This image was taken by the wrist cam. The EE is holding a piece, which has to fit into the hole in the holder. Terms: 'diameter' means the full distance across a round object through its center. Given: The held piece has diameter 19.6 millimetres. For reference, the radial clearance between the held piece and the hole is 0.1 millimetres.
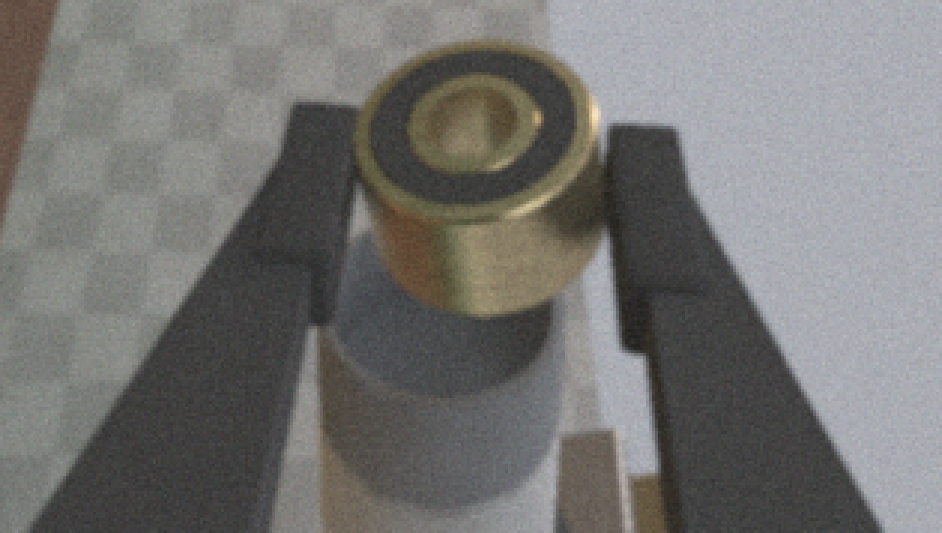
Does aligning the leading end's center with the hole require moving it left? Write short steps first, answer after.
Leading end at (488, 208), hole at (441, 298)
Gap along the axis ≈ 13.1 mm
Pushed straight in, it lands at (484, 332)
Its miss has a component of 43.7 px right
Scale that way ≈ 11.39 px/mm
Offset = 43.7 / 11.39 = 3.8 mm
Answer: yes

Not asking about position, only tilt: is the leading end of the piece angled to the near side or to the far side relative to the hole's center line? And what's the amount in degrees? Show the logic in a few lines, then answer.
Leading end at (488, 208)
10 mm back along its center line: (471, 116)
If it were straight, that would be at (492, 107)
The difference has a component of 8.9 px to the near side
At about 8.08 px/mm, that's 8.9 / 8.08 = 1.1 mm
Its tail end leans asin(1.1 / 10) = 6° that way, so its leading end points to the far side
Answer: 6° to the far side

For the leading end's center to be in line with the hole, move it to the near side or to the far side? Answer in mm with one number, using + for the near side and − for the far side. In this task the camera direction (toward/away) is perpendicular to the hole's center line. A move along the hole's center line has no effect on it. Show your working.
Leading end at (488, 208), hole at (441, 298)
Gap along the axis ≈ 13.1 mm
Pushed straight in, it lands at (484, 332)
Its miss has a component of 30.1 px to the near side
Scale that way ≈ 9.29 px/mm
Offset = 30.1 / 9.29 = 3.2 mm
Answer: -3.2

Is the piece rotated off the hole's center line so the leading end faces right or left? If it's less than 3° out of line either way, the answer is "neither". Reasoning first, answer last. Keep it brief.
Leading end at (488, 208)
10 mm back along its center line: (471, 116)
If it were straight, that would be at (492, 107)
The difference has a component of 21.4 px left
At about 12.61 px/mm, that's 21.4 / 12.61 = 1.7 mm
Its tail end leans asin(1.7 / 10) = 10° that way, so its leading end points right
Answer: right
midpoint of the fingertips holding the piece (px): (481, 145)
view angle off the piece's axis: 43°
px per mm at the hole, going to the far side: 9.0
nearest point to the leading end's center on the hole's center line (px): (444, 178)
